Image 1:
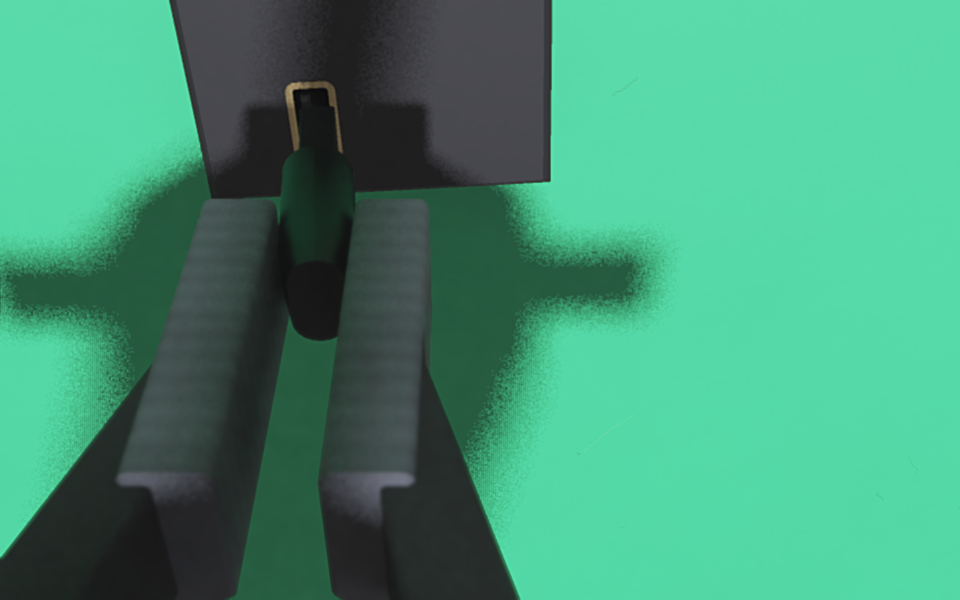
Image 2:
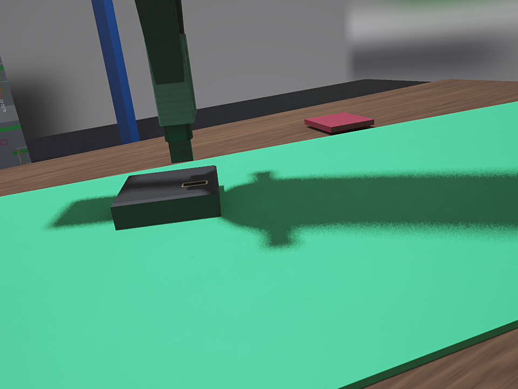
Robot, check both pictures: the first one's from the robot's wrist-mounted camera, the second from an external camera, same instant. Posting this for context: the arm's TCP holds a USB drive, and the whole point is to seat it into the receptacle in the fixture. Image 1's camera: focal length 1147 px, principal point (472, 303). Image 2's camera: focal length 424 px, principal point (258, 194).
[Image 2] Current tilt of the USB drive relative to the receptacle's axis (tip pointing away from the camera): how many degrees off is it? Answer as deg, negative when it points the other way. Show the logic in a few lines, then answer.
If it were straight, the USB drive would be seen about 75° from end-on
It's seen about 78° from end-on
Its tail end leans 78 - 75 = 3° away from the camera, so its tip points toward the camera
So: -3
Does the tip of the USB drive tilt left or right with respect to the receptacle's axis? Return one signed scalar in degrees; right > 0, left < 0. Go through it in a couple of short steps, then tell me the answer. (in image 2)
Tip at (182, 161)
10 mm back along its center line: (179, 143)
If it were straight, that would be at (179, 143)
The difference has a component of 0.0 px right
At about 1.85 px/mm, that's 0.0 / 1.85 = 0.0 mm
Its tail end leans asin(0.0 / 10) = 0° that way
So: 0
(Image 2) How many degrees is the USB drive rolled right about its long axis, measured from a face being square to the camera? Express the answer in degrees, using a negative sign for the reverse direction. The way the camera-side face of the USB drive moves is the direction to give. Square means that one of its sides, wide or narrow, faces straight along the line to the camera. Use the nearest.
-7
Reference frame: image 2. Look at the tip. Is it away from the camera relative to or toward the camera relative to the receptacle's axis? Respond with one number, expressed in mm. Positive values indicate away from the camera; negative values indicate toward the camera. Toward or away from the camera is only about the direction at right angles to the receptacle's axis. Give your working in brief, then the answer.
Image 2: tip at (182, 161), receptacle at (194, 183)
Image 1: tip at (321, 145), receptacle at (315, 126)
Let g be the gap along the axis, d the offset away from image 2's camera, and s the offset to the right in image 2
s ≈ -4.5 mm
In image 2 it looks 13.3 mm out along the axis: 0.95 g + 0.31 d = 13.3
In image 1 it looks 1.1 mm across the axis (right is positive): 0.95 d + 0.3 s = 1.1
Solving: g = 13.2 mm, d = 2.6 mm
So: 2.6
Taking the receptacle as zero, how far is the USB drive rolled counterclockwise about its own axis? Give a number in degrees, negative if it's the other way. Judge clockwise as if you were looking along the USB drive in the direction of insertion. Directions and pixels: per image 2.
-2
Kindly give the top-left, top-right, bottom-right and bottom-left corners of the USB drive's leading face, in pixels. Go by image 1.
(300, 106), (334, 105), (341, 182), (308, 184)
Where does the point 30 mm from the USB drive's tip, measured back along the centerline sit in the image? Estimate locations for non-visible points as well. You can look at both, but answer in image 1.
(318, 283)
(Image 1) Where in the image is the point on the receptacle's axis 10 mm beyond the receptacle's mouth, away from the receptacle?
(310, 163)
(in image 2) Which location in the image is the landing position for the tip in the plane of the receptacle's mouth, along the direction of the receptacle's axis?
(186, 183)
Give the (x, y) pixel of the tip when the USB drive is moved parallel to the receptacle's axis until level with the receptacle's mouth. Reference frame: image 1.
(326, 96)
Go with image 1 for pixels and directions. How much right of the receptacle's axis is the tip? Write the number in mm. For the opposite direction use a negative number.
1.1
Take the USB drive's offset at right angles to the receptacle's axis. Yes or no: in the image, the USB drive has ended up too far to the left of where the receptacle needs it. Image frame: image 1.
No
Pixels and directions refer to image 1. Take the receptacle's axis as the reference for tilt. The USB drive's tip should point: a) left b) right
b
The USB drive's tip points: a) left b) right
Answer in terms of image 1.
a
